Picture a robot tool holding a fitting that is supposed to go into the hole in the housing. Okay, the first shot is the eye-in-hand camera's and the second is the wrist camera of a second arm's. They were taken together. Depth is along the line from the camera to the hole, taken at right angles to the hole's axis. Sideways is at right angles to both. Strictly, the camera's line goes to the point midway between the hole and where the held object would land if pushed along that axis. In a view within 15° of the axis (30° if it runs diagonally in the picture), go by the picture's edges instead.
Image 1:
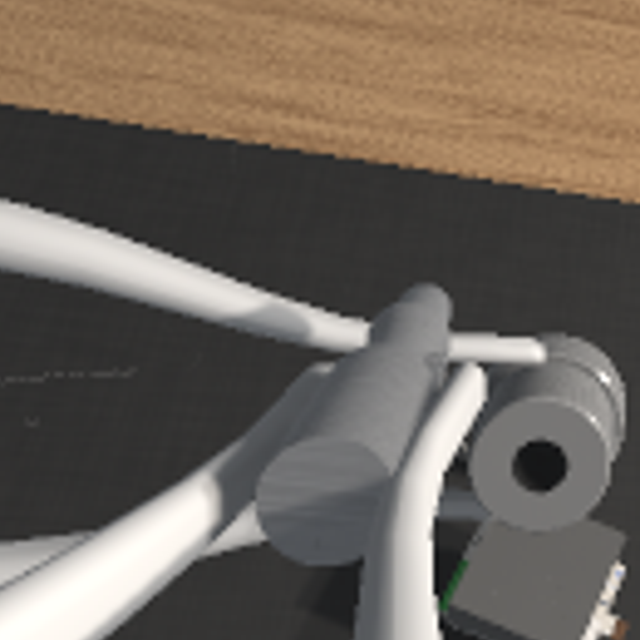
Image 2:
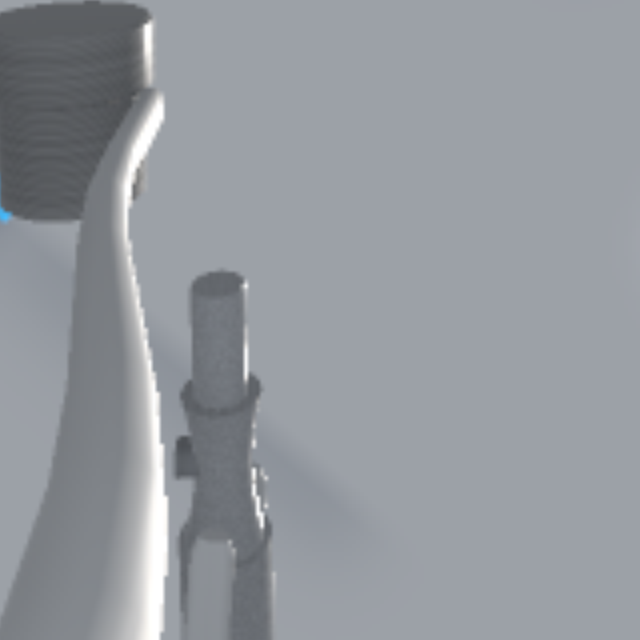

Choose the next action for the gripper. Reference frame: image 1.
Shift the fitting 20.9 mm to the right and 17.4 mm away from the viewer. Then slide it straight in.
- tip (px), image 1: (425,309)
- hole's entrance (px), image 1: (540,466)
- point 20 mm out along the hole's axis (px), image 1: (526,533)
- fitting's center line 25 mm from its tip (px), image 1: (392,373)
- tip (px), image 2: (217,284)
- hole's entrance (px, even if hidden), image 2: (73,193)
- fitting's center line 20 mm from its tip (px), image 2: (222,440)
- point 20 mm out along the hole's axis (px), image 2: (79,335)
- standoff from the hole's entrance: 4.5 mm
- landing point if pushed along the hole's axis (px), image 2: (217,247)
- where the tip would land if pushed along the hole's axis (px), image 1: (431,299)
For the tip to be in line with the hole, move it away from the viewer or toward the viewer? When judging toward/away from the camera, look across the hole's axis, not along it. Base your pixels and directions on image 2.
away
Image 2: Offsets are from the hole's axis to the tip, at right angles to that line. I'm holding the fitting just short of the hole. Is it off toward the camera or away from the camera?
It's off toward the camera.
